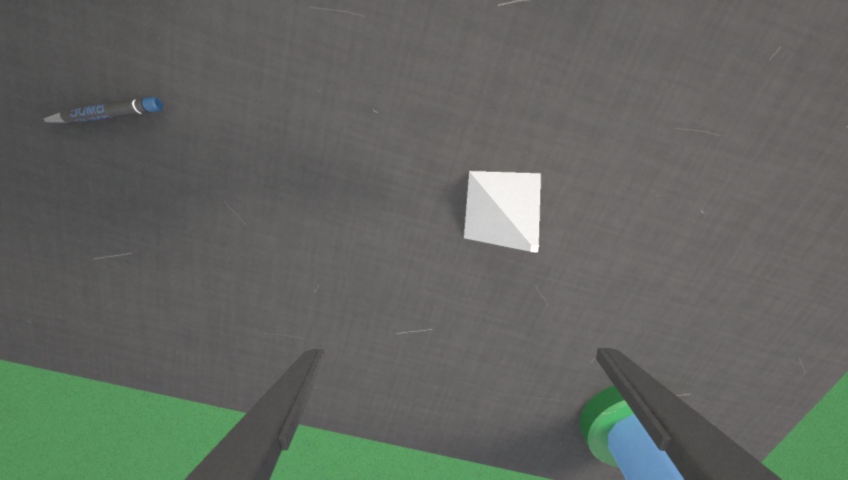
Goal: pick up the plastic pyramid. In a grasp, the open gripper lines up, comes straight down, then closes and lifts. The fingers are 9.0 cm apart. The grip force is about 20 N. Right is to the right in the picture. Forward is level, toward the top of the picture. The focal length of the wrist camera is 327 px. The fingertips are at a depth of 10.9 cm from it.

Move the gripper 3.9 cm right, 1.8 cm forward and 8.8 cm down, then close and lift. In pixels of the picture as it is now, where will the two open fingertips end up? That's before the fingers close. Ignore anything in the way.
(436, 223) and (596, 222)

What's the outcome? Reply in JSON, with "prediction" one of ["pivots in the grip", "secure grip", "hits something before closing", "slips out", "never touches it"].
{"prediction": "secure grip"}
